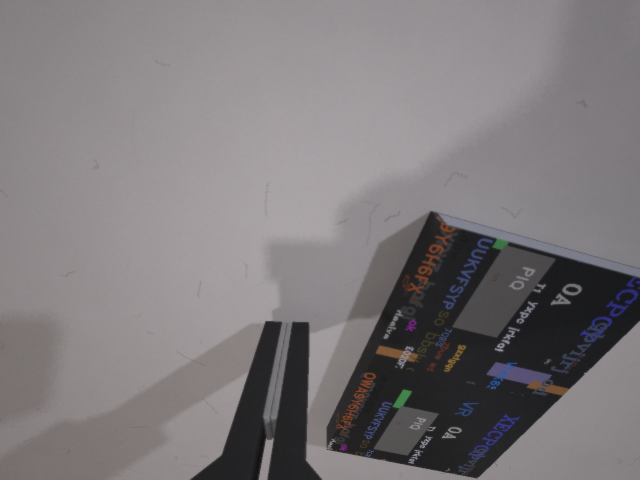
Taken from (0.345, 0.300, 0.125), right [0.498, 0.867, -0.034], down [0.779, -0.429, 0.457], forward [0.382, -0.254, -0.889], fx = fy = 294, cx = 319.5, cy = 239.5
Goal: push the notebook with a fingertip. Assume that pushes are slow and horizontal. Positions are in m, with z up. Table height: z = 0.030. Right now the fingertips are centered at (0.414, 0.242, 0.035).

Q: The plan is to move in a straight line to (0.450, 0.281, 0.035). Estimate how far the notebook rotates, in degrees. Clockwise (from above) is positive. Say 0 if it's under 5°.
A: 0

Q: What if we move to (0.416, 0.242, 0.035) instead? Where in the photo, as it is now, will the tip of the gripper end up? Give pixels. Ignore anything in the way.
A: (290, 335)

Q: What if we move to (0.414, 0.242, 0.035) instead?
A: (288, 332)

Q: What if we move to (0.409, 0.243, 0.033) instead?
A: (284, 320)

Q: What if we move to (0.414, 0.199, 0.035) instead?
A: (207, 365)
